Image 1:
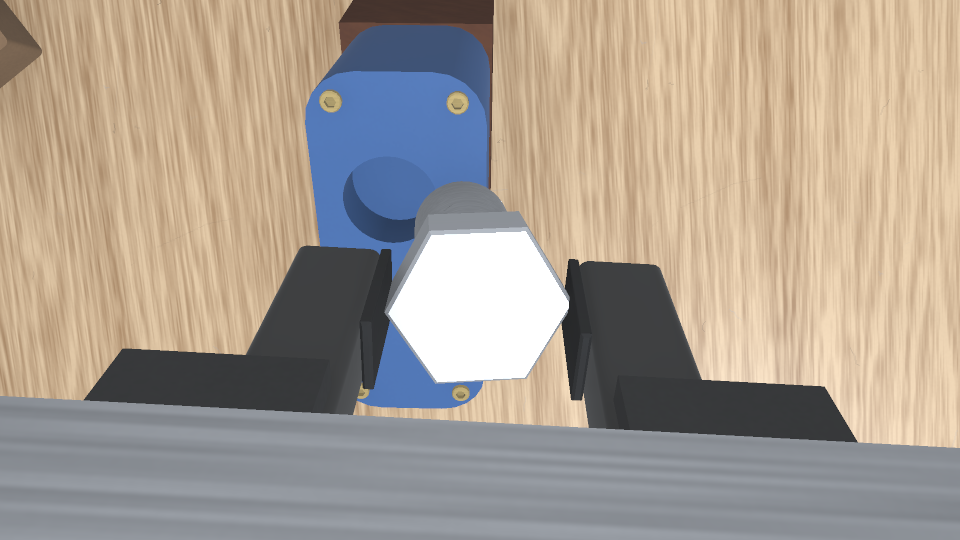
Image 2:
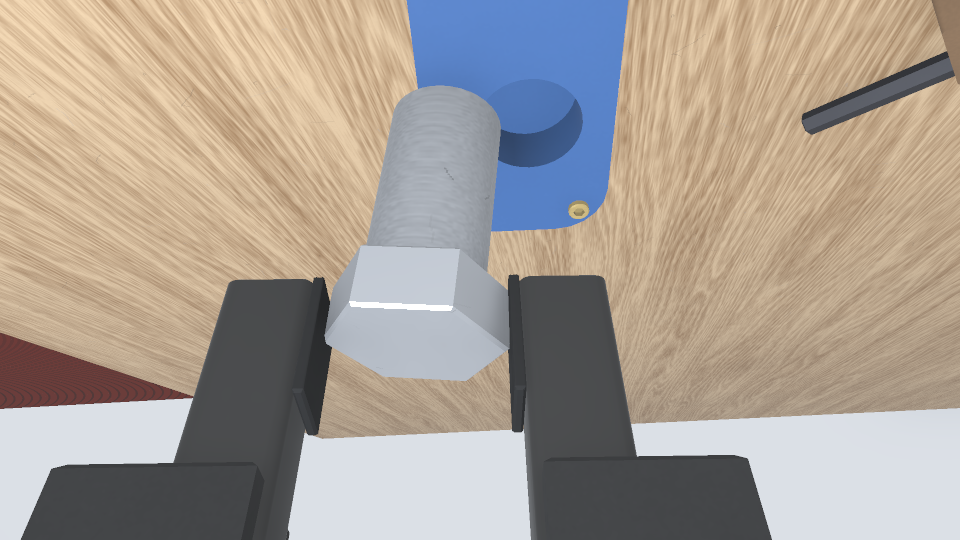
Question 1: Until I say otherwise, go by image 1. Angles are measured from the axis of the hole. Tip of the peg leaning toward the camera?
No
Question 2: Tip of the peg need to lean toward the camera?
Yes
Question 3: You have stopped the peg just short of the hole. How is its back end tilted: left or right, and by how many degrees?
Right, 4°
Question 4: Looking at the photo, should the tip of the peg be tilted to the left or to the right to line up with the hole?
To the right.
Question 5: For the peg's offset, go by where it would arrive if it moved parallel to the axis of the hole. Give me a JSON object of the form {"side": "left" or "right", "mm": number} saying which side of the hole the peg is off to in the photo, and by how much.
{"side": "right", "mm": 15.1}
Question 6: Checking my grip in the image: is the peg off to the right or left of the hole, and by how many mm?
Right, 15.1 mm
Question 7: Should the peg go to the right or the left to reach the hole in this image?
The left
